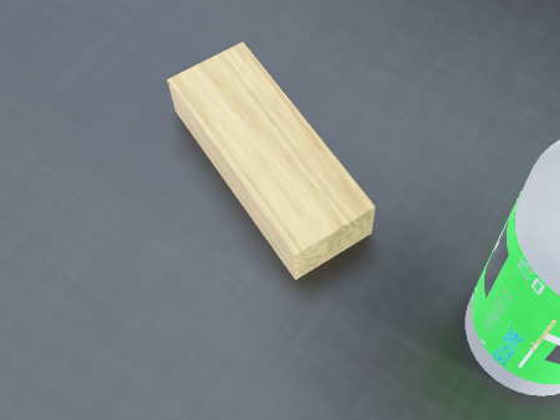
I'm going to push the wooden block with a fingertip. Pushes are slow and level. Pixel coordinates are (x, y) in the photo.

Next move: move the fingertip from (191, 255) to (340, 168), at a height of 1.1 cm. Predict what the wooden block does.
It slides, and turns counterclockwise by about 40° (seen from above).
